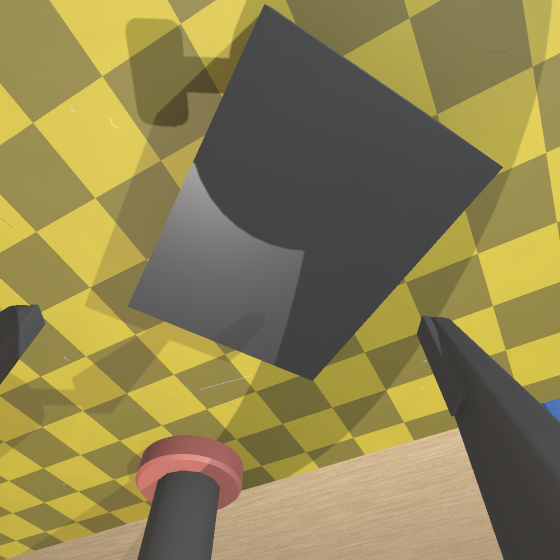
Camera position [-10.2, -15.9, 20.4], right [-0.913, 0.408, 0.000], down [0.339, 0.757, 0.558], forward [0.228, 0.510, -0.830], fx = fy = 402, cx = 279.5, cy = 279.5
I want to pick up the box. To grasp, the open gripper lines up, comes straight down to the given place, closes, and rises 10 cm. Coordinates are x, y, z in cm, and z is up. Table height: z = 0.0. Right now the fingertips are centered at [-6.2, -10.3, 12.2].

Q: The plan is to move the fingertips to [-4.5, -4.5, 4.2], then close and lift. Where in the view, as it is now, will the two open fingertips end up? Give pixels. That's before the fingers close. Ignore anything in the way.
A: [173, 306] and [367, 311]

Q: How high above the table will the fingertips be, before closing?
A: 4.2 cm

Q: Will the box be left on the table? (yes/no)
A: yes

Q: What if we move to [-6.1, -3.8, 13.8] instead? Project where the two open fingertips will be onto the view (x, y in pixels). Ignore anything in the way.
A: [160, 495] and [476, 501]

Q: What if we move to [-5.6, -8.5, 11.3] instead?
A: [80, 345] and [402, 354]

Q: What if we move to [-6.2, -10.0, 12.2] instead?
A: [50, 321] and [421, 331]

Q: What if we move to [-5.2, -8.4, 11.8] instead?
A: [67, 358] and [395, 367]

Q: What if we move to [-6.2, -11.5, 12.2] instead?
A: [8, 278] and [407, 290]

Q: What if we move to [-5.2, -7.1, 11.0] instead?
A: [102, 369] and [398, 377]

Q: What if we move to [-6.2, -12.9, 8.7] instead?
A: [37, 178] and [366, 190]
